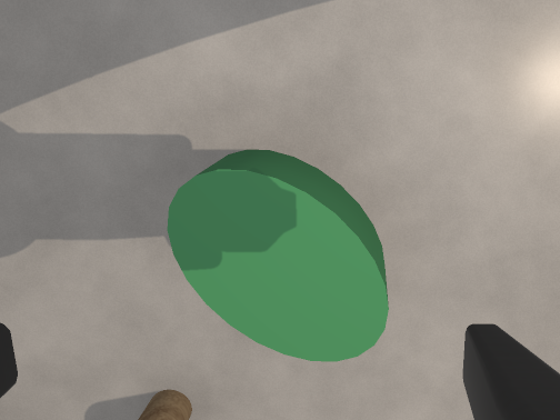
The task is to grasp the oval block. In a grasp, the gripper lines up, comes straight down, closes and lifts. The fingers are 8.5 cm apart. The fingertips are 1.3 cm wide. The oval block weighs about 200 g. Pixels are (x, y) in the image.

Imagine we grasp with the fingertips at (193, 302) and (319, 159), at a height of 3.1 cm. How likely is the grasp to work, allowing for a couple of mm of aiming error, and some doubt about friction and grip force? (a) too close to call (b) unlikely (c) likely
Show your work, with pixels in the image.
Way in: clear.
The fingers overlap it by 1.3 cm from their tips.
Width at the pads: 6.3 cm
Once gripped, the pads press on it about 5° from head-on.
Weight: about 200 g
Center of mass: (289, 249), 1.7 cm horizontally from the middle of where it's gripped
The pads can hold that.
Answer: c
